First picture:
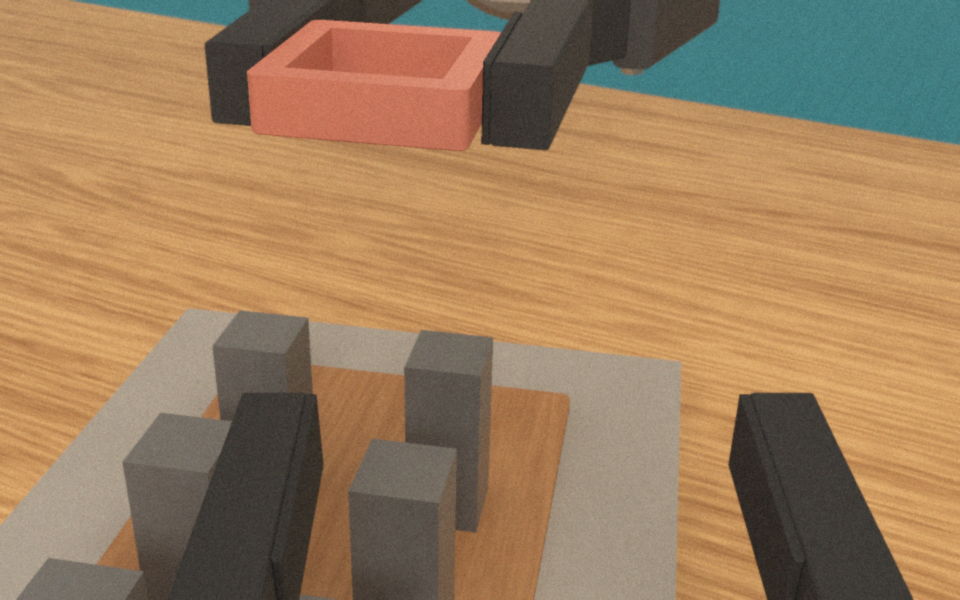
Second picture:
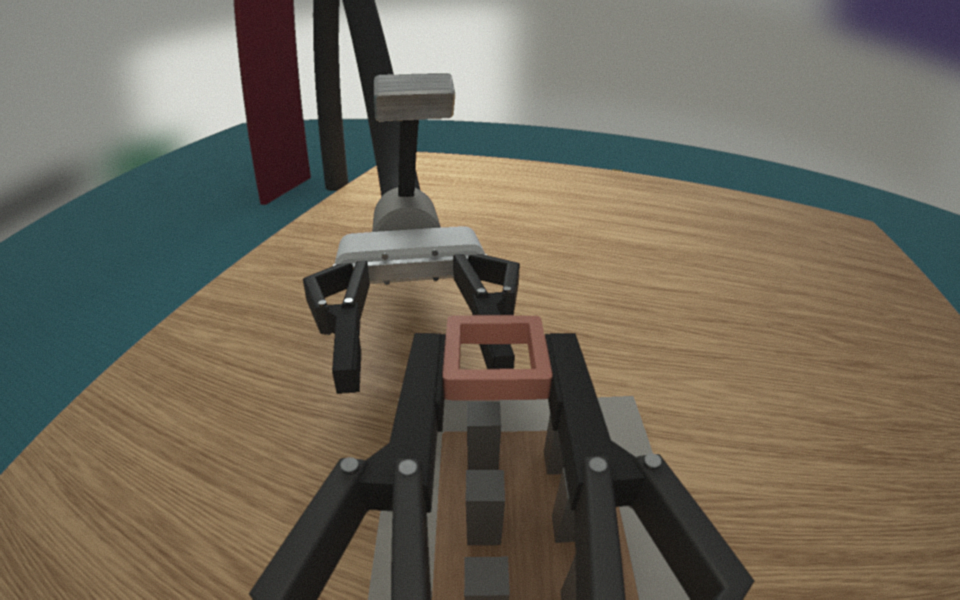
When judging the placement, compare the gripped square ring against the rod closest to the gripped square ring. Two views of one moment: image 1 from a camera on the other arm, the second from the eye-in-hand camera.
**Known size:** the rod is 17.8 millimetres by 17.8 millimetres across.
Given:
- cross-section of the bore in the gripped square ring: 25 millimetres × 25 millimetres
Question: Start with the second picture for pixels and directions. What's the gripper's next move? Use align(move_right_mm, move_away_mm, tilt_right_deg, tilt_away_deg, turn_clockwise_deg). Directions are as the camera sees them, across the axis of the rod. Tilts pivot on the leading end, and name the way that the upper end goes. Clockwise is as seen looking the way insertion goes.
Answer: align(-2.5, -0.3, 0, 0, 0)
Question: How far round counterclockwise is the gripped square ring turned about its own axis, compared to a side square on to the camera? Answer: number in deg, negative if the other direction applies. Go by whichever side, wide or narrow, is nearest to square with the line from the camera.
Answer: 3
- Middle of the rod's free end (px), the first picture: (403, 469)
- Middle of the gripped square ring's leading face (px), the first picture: (384, 108)
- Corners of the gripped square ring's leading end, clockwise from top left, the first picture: (248, 134), (315, 72), (502, 85), (467, 152)
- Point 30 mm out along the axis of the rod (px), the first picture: (402, 338)
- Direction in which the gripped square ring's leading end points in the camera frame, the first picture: [-0.02, 0.88, 0.47]
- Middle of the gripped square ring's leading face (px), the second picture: (495, 366)
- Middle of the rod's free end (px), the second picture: (485, 485)
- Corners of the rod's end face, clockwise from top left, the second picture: (466, 470), (503, 469), (505, 500), (465, 501)
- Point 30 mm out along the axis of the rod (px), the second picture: (486, 445)
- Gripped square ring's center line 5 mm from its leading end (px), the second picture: (495, 355)
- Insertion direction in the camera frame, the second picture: [0.00, 0.84, 0.54]
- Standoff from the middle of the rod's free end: 74 mm
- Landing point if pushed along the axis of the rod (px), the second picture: (490, 484)
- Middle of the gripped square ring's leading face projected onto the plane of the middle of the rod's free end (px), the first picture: (391, 468)
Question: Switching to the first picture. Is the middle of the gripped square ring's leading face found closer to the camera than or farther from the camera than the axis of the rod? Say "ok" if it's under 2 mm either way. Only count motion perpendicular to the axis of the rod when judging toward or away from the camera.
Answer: ok
